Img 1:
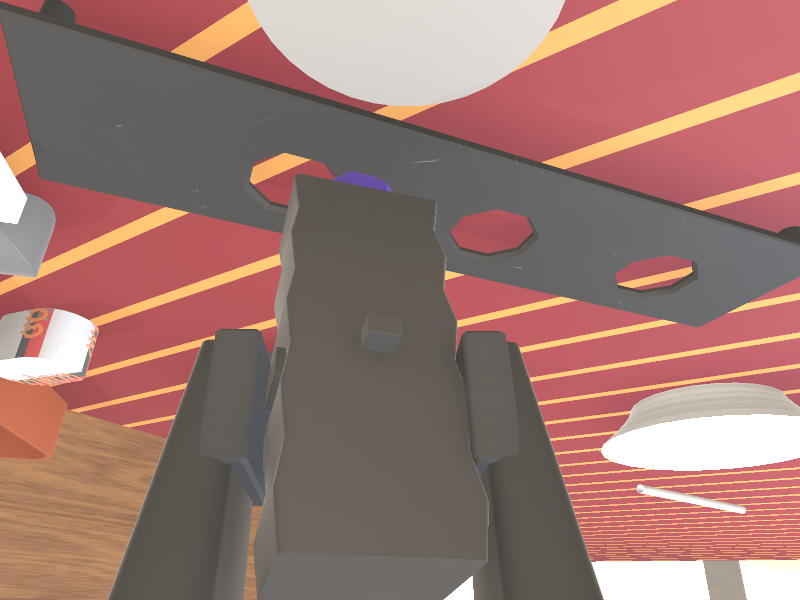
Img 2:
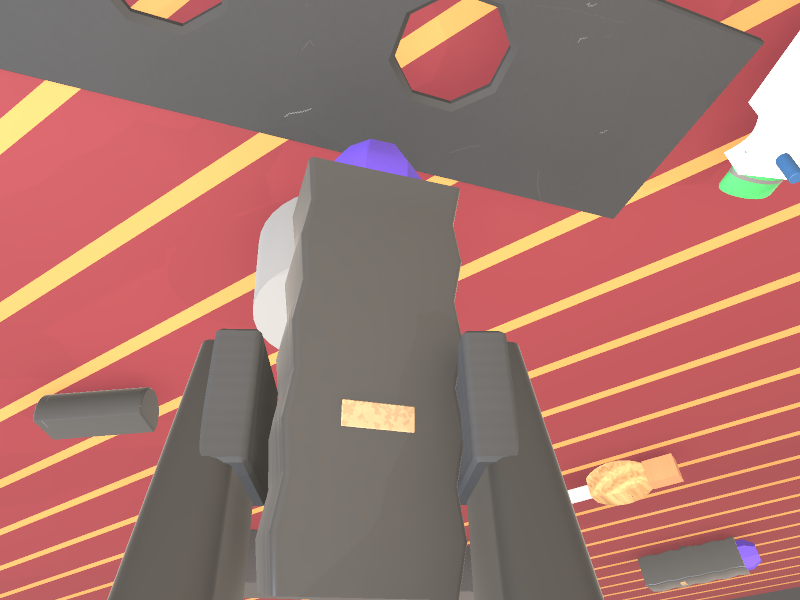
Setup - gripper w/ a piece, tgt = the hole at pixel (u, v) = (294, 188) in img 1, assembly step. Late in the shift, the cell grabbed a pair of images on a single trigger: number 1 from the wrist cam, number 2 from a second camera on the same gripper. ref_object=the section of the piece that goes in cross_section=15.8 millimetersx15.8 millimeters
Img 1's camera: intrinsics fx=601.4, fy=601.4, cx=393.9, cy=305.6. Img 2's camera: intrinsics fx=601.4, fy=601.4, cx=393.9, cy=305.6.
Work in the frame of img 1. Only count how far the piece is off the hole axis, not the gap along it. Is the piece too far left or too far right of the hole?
right

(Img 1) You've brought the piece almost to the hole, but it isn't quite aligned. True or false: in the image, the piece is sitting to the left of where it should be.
False

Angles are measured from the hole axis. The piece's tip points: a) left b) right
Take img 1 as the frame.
a

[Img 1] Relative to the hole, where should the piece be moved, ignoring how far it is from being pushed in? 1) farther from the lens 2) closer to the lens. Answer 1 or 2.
1

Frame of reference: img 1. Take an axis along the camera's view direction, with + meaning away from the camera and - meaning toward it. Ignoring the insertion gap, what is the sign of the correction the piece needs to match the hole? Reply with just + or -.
+

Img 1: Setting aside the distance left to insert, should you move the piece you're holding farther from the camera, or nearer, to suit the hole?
Farther

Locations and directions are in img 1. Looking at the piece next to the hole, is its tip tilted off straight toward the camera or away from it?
Its tip is tilted off away from the camera.

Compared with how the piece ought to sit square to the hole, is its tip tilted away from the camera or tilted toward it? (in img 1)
Away from the camera
